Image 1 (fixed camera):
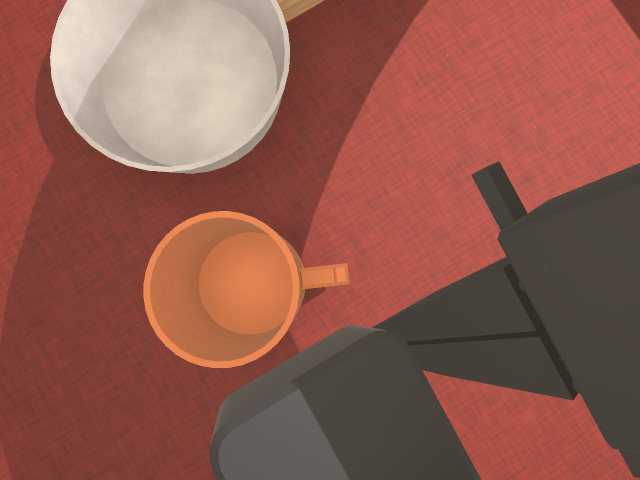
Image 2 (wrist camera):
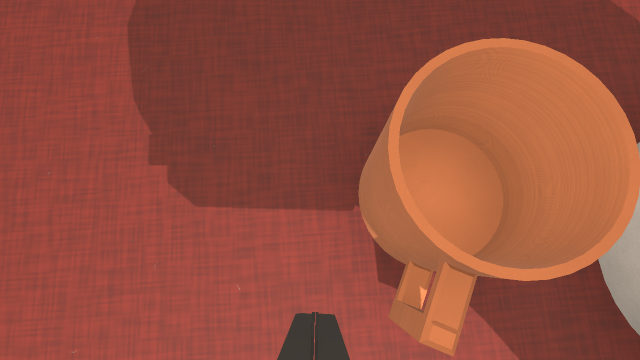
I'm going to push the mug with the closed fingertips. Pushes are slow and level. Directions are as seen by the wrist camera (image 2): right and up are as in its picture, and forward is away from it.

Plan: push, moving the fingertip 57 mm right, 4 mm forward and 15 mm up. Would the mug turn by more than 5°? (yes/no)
yes

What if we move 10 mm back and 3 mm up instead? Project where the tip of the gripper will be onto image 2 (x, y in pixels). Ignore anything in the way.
[314, 325]

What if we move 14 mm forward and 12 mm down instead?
[315, 339]

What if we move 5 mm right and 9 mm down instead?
[328, 348]

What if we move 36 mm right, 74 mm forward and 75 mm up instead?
[383, 130]
